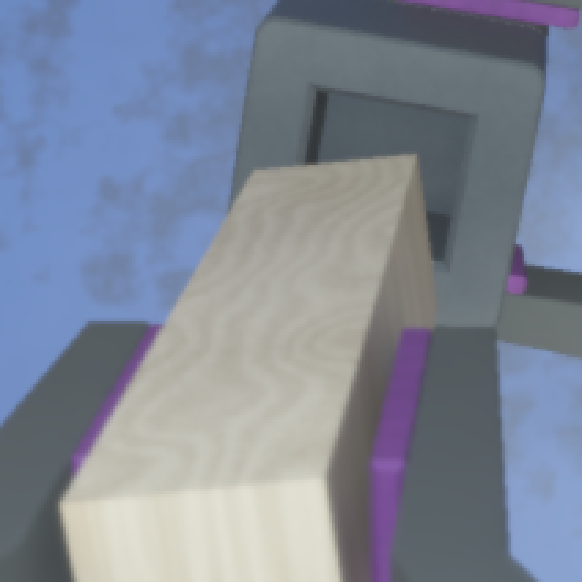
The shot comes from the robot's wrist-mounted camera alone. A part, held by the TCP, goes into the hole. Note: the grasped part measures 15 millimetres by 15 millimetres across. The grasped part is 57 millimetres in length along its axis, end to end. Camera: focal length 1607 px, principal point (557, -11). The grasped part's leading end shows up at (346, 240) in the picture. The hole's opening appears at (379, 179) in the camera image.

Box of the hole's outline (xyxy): [291, 92, 469, 264]
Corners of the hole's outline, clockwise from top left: (315, 92), (469, 120), (442, 264), (291, 237)
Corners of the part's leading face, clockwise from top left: (253, 170), (417, 154), (437, 307), (277, 323)
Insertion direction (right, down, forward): [0.01, -0.22, 0.98]
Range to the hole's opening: 16.0 cm
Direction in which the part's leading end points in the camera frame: [0.01, -0.22, 0.98]
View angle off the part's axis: 23°
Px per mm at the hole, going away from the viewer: 9.7
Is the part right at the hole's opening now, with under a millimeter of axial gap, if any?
No
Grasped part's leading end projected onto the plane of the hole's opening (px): (362, 196)
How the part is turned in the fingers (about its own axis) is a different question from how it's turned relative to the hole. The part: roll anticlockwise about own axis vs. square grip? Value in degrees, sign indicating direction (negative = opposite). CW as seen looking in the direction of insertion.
7
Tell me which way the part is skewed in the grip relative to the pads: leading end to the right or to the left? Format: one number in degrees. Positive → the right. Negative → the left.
0
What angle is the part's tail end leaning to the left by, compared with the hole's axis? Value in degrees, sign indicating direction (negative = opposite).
0
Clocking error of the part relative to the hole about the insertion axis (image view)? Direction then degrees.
CCW 17 deg
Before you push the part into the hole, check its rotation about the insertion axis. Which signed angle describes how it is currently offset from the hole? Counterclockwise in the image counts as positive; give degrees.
+17°
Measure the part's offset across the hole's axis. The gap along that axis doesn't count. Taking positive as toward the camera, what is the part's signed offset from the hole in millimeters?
-2.2 mm
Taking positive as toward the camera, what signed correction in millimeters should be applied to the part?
+2.2 mm
